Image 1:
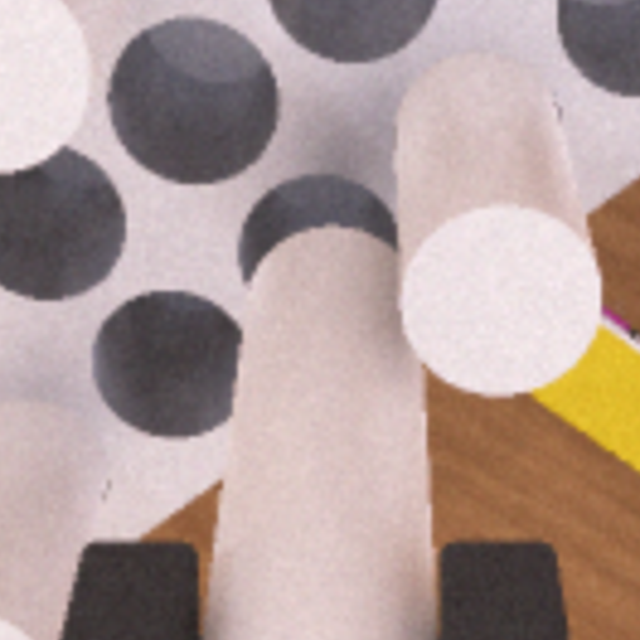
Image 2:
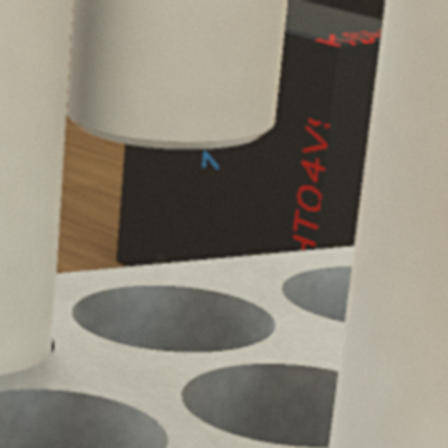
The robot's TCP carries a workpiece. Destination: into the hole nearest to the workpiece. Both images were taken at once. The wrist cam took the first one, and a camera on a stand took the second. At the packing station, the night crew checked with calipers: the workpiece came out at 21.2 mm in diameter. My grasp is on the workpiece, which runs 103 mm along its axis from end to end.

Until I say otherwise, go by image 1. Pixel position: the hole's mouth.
(320, 254)
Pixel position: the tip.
(333, 305)
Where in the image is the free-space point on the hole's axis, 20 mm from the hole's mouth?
(317, 311)
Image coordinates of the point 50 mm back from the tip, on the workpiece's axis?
(326, 488)
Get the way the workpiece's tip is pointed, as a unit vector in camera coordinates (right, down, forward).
[0.00, -0.49, 0.87]
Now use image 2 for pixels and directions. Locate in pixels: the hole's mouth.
(173, 317)
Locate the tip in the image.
(168, 125)
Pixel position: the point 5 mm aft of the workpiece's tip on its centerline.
(172, 76)
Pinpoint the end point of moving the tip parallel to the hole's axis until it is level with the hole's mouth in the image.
(152, 318)
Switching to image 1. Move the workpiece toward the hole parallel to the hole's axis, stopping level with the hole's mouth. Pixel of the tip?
(335, 245)
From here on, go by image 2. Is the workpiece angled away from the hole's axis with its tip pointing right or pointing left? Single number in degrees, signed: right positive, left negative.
0
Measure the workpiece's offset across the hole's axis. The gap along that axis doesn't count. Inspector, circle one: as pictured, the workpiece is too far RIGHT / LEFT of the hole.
Left
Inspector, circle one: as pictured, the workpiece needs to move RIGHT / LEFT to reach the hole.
Right
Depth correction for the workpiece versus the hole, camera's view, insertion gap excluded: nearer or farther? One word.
farther
